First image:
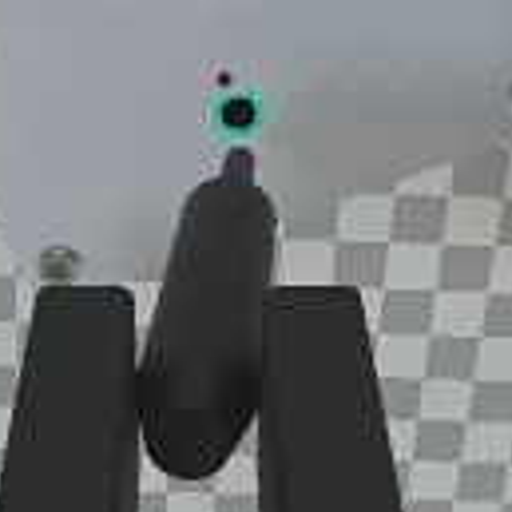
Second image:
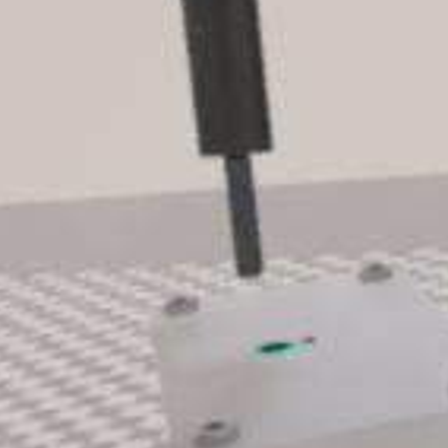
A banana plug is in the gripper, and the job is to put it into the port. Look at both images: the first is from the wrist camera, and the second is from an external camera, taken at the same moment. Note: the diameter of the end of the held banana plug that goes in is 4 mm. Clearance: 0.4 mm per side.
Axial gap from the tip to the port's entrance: 11.0 mm
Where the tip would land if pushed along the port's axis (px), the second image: (262,348)
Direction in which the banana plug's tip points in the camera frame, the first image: [0.10, -0.40, 0.91]
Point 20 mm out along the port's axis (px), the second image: (252,216)
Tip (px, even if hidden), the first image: (240,159)
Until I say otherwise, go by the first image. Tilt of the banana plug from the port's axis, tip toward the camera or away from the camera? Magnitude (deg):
2 degrees away
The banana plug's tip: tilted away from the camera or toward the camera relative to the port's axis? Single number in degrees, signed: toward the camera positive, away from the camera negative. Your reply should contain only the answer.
-2
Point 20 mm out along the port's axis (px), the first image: (243,175)
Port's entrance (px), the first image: (238,113)
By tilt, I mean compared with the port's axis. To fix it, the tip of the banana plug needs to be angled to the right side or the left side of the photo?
It needs to be angled to the left side.
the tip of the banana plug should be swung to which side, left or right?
left
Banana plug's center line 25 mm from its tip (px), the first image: (223,248)
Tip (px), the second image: (250,276)
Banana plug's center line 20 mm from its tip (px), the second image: (235,139)
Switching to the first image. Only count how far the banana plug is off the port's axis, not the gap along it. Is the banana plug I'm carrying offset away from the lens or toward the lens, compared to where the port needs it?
It's offset away from the lens.
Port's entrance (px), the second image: (274,347)
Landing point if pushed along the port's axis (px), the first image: (237,126)
